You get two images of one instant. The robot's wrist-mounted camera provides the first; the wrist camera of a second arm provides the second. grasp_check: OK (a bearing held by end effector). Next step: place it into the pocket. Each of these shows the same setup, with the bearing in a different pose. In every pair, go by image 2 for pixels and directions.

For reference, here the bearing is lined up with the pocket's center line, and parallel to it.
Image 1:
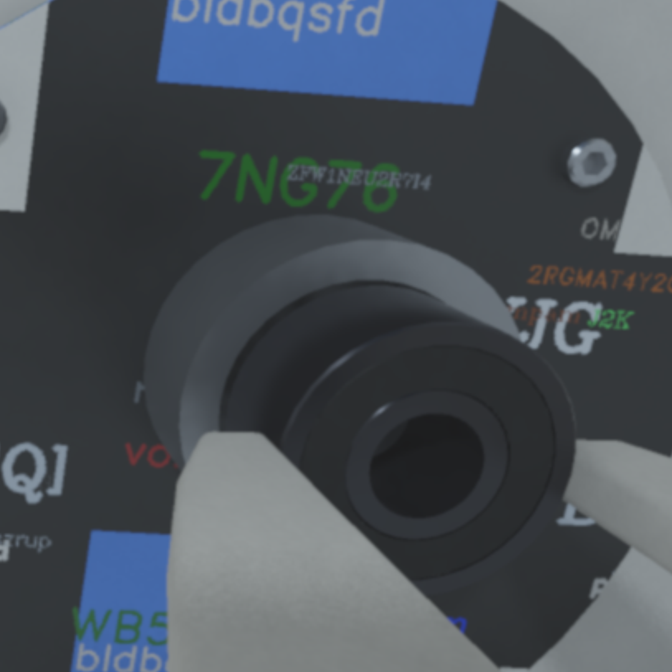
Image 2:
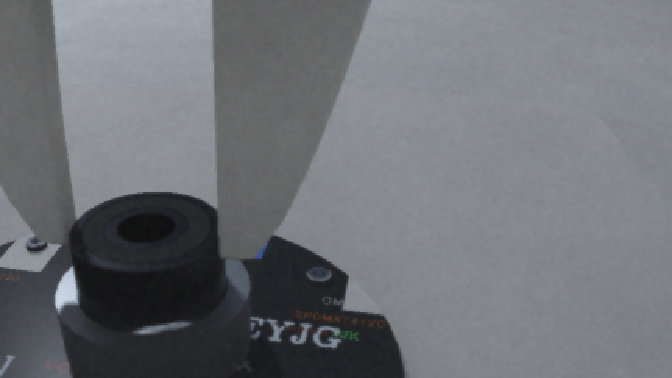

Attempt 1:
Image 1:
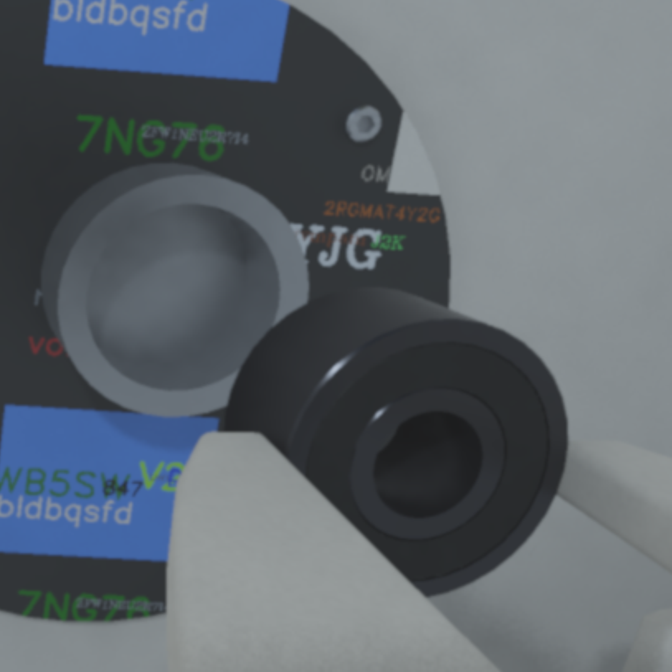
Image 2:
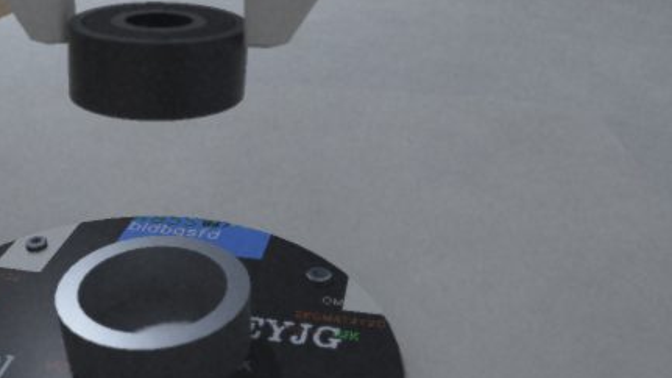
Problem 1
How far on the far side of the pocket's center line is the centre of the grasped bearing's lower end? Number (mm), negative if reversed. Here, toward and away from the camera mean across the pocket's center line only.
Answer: -3
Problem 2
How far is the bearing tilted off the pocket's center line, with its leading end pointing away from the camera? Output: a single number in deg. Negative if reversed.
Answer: 0
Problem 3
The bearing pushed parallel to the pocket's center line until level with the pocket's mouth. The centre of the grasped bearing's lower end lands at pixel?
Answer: (171, 291)

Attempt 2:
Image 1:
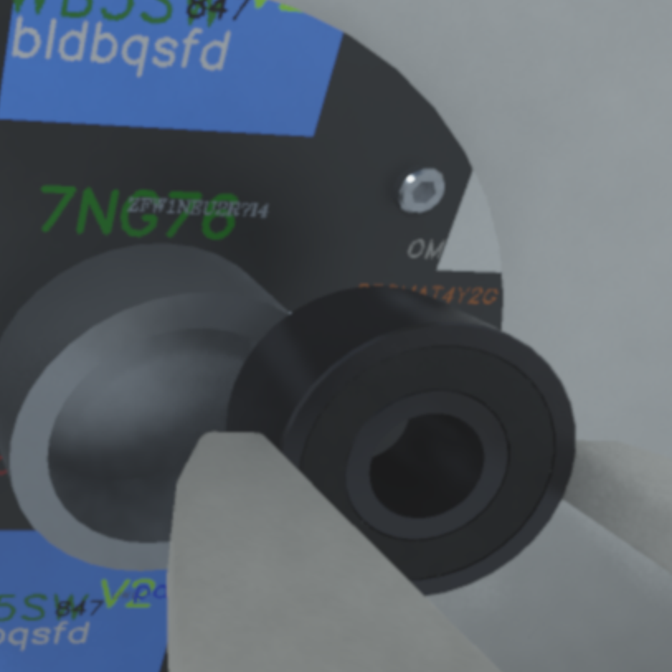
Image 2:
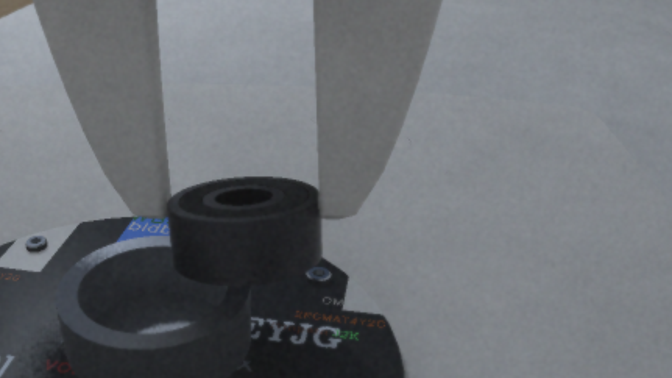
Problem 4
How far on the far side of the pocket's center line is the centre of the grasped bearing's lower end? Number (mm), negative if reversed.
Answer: +2
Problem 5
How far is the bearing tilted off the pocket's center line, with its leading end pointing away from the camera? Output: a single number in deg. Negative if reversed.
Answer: -11
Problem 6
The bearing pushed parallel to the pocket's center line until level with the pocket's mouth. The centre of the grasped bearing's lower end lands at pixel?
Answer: (247, 275)

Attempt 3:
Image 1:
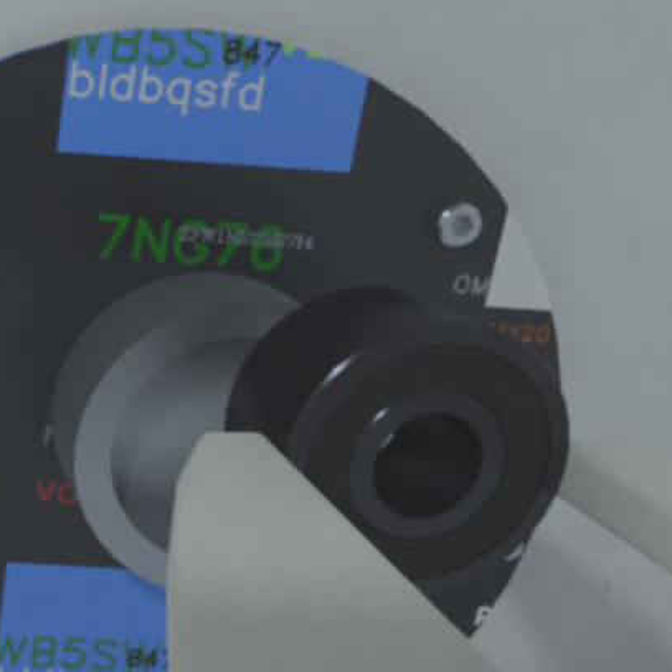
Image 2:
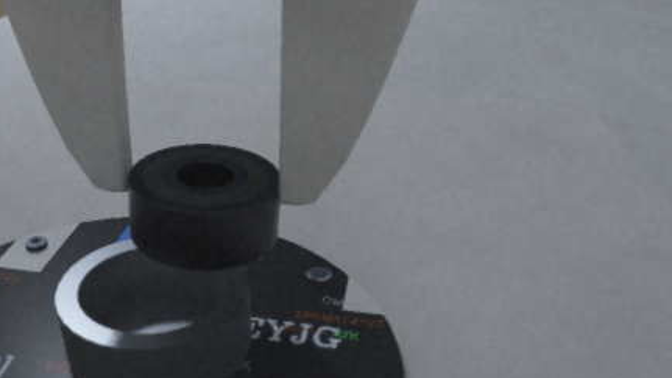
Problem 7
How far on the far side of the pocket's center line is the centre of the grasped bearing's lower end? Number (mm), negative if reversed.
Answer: +7
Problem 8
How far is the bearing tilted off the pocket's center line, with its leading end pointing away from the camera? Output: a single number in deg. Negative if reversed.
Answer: +1
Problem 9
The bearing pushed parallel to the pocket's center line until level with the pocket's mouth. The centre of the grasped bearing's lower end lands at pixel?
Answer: (205, 264)

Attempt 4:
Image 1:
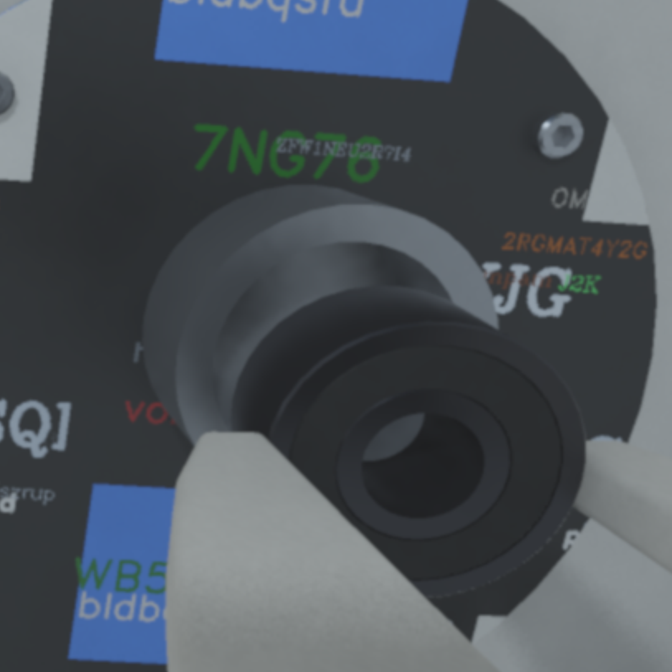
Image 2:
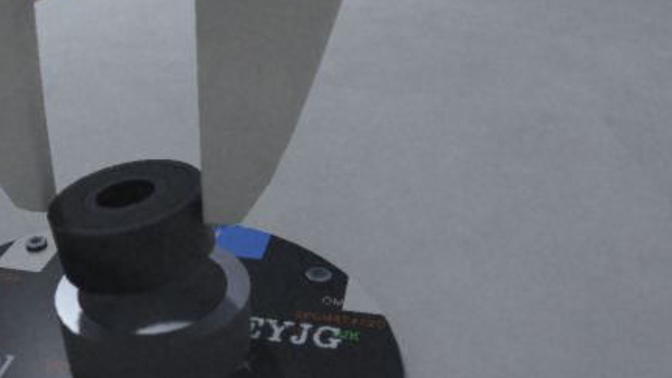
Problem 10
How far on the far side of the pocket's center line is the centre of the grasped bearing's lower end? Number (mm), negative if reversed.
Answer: -2
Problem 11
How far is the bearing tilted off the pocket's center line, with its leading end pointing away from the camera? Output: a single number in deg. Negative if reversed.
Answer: -2
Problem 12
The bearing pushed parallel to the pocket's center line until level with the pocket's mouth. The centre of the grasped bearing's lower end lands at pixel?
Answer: (143, 292)

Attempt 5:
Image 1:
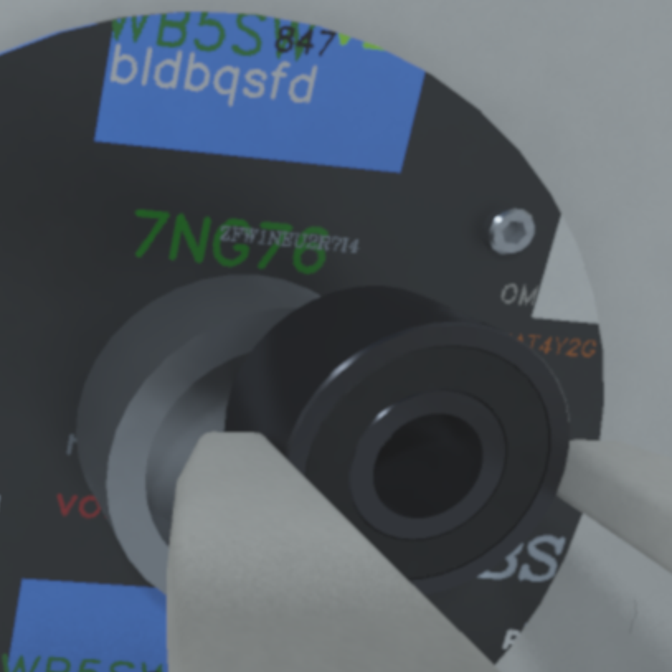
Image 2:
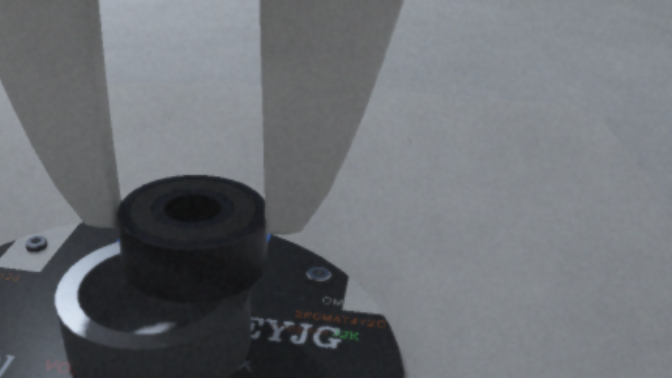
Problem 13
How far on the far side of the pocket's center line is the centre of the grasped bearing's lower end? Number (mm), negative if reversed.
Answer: +6
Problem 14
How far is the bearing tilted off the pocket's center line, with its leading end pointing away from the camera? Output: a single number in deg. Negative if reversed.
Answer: +1
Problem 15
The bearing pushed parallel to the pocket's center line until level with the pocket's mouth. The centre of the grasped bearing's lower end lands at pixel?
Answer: (194, 267)
